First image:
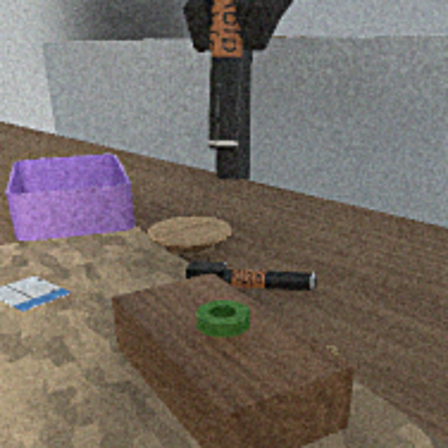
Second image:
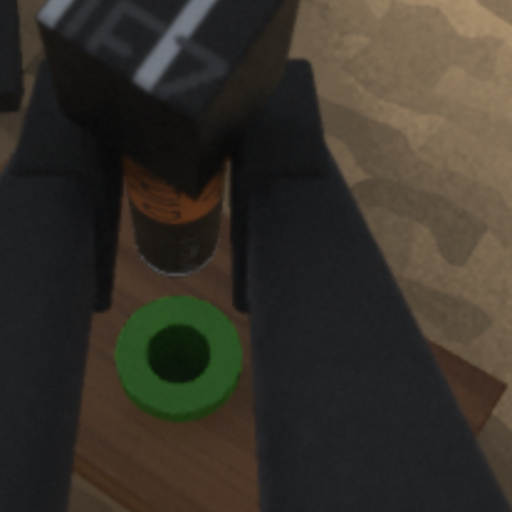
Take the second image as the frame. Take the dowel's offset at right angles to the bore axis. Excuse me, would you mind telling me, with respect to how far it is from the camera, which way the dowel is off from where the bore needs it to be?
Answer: Too near the camera
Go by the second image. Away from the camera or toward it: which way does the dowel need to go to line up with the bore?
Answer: away
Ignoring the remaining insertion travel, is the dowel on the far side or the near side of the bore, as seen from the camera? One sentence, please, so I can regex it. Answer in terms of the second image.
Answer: It is on the near side.
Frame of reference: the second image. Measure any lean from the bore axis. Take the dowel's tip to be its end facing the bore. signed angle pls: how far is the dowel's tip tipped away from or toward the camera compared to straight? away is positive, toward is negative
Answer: +10°
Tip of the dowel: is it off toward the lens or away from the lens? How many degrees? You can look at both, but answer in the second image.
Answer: Away from the lens, 10°
